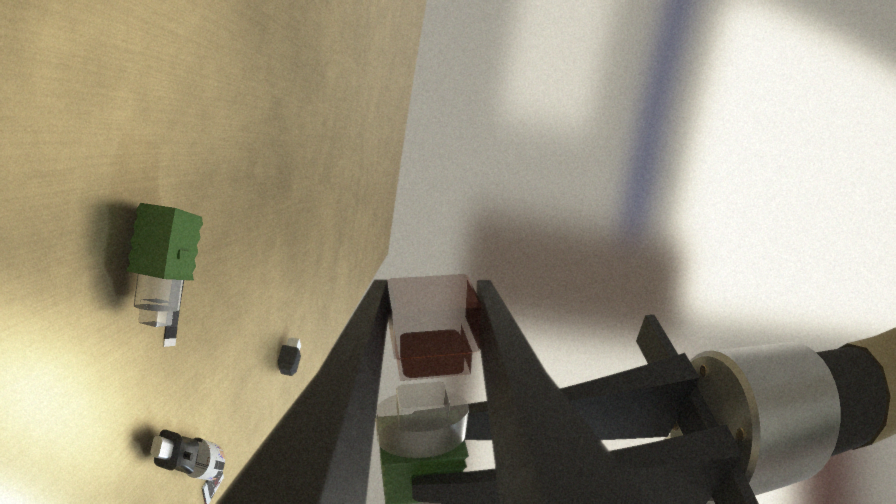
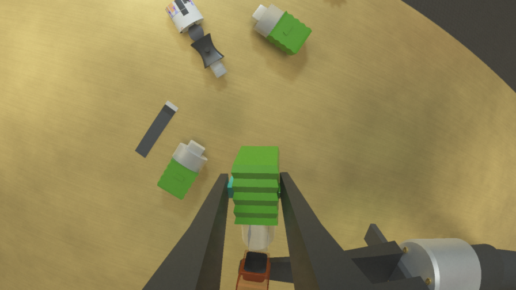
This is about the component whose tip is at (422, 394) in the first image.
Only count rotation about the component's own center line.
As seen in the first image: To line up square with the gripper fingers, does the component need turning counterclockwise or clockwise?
Clockwise
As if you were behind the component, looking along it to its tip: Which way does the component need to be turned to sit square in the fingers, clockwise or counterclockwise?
Counterclockwise
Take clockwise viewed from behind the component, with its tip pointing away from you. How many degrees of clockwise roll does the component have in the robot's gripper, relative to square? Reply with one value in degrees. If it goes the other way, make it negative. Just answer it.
6
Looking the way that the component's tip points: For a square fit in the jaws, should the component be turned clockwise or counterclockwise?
Counterclockwise
